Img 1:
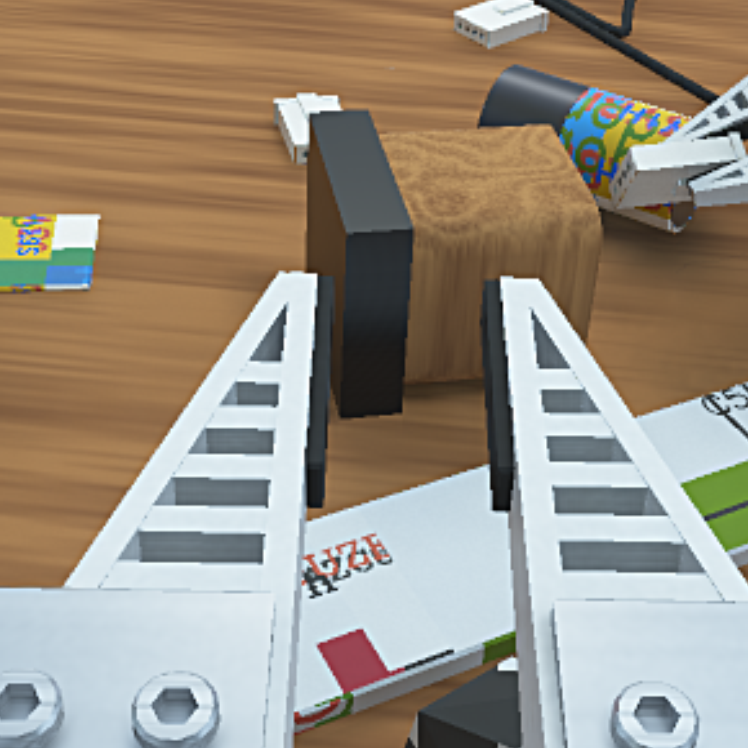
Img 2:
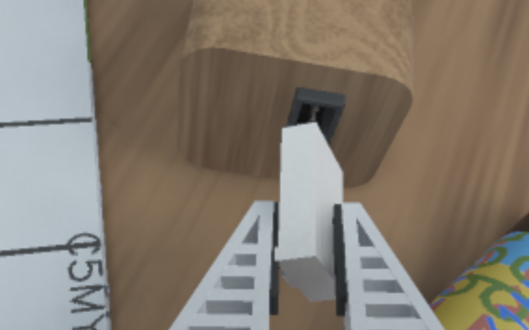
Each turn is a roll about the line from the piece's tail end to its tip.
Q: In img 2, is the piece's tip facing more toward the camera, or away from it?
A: Away
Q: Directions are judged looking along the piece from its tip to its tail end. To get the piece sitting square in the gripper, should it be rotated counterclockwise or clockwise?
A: Counterclockwise
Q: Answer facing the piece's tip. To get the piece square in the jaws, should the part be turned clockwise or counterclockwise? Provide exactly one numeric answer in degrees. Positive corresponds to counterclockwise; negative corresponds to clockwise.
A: 20
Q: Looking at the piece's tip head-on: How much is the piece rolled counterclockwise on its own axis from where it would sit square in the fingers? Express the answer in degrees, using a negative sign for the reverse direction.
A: -20
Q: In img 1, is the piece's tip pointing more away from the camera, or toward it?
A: Toward
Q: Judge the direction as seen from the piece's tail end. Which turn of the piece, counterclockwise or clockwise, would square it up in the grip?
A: Clockwise
